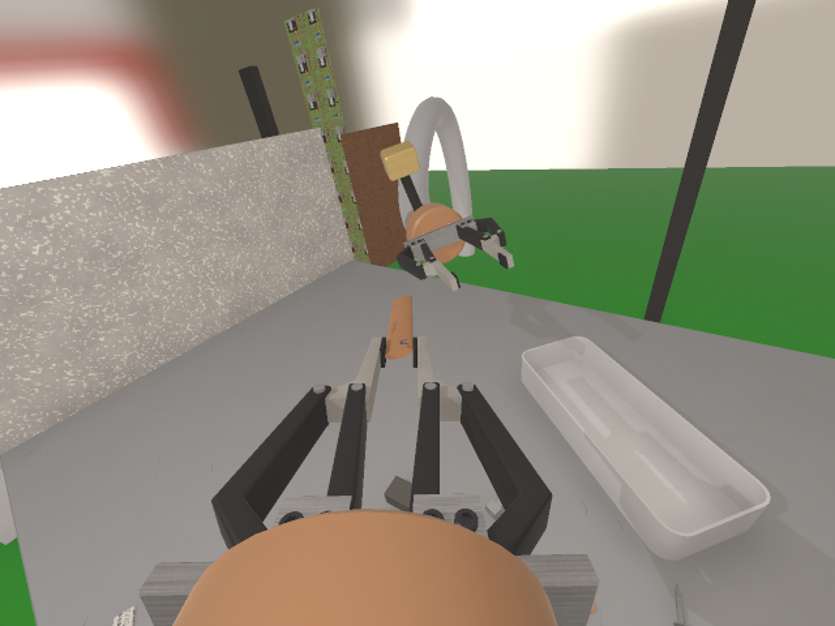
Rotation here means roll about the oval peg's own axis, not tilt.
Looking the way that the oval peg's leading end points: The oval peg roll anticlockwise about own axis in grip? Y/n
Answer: Yes

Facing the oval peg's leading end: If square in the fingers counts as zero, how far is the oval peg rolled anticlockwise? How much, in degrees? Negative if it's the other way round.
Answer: -16
